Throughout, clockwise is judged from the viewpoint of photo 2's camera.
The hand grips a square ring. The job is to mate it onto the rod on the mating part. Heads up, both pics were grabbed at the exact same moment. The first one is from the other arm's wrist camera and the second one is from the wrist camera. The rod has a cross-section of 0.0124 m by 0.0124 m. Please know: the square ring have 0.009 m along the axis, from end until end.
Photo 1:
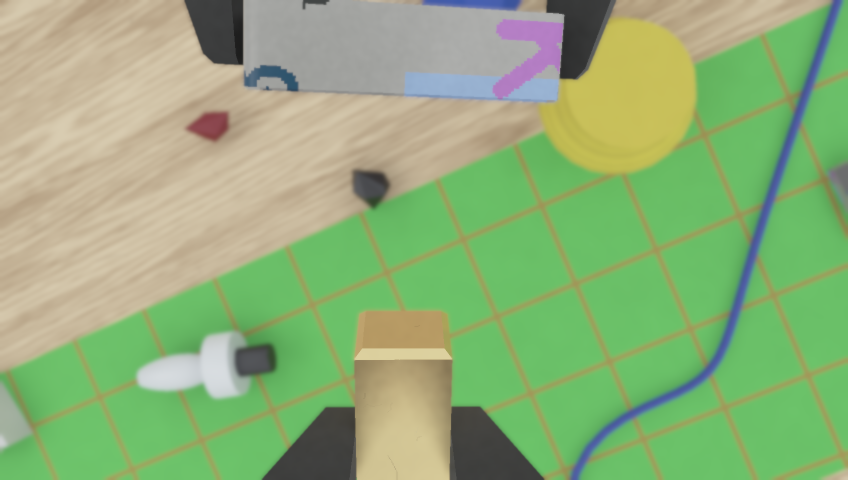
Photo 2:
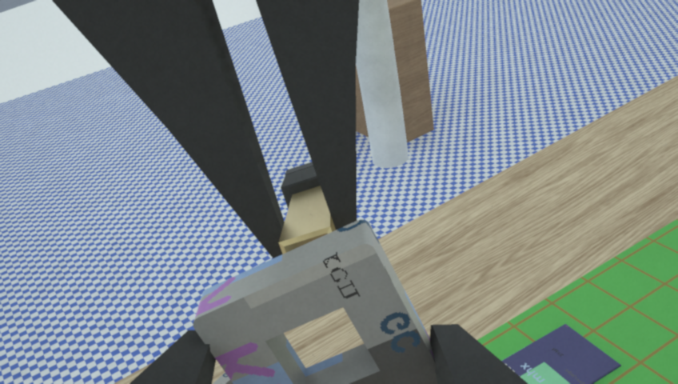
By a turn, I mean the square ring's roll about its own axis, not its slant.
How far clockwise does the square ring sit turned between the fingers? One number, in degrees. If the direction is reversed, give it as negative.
-25.9

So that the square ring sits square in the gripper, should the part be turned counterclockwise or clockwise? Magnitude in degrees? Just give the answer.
25.9° clockwise

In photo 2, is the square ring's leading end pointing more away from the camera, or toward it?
away
